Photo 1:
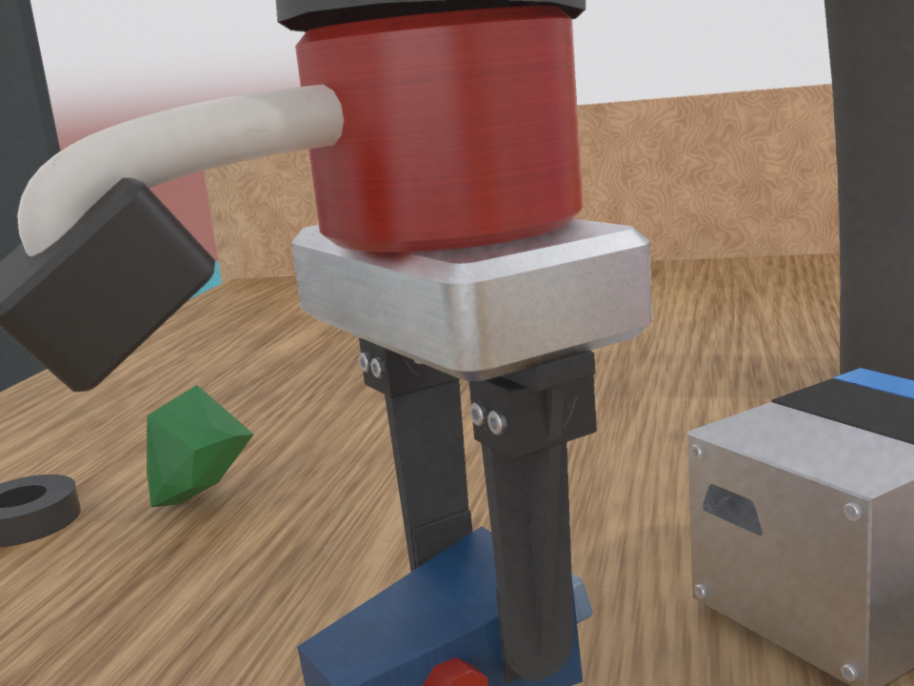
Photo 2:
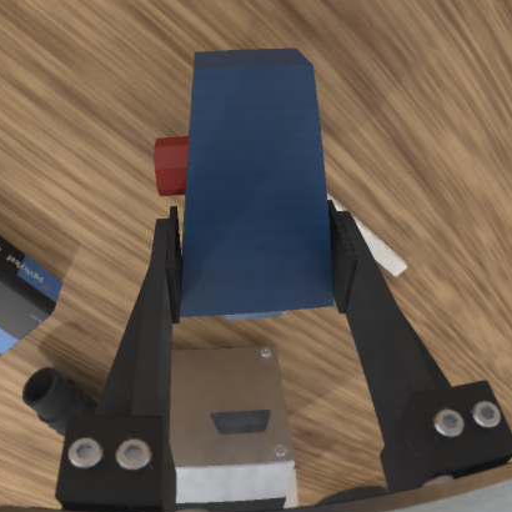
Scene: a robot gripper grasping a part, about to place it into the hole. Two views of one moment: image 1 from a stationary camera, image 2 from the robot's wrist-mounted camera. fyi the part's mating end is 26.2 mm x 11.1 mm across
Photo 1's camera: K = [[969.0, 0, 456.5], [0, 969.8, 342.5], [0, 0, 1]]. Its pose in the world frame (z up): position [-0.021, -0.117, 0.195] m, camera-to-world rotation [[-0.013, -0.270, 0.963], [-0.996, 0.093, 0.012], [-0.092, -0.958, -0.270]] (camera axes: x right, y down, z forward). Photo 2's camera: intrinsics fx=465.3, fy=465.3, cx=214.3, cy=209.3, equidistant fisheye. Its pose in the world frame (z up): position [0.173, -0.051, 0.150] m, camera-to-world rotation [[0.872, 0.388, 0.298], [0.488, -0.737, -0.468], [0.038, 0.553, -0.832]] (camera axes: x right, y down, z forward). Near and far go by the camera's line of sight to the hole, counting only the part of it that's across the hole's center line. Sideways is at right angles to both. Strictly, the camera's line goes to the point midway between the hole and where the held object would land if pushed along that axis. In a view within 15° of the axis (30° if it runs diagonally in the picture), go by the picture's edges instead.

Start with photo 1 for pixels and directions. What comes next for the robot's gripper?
Tilt the part's rear end 2.6° up in the image, pivoting on its tip. Move the part 1.6 mm up in the image and 4.3 mm towards the camera. Then slide it straight in.

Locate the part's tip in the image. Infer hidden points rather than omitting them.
[564, 583]

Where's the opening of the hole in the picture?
[731, 507]

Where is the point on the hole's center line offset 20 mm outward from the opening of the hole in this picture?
[687, 525]

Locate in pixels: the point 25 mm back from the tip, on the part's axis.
[497, 615]

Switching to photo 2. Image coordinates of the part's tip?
[252, 307]

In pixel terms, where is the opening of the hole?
[241, 422]

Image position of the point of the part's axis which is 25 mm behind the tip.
[252, 246]

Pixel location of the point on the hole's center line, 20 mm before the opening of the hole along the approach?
[242, 397]

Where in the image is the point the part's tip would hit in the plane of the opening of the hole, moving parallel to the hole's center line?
[247, 414]

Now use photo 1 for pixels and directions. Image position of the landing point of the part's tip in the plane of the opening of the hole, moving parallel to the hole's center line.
[725, 515]

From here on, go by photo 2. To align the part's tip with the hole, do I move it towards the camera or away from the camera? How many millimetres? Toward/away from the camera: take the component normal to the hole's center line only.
4.1 mm towards

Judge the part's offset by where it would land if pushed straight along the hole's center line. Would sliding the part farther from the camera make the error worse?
Yes

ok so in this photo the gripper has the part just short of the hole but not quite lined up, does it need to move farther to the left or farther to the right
farther to the left

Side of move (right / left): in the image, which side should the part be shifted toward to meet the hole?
Left
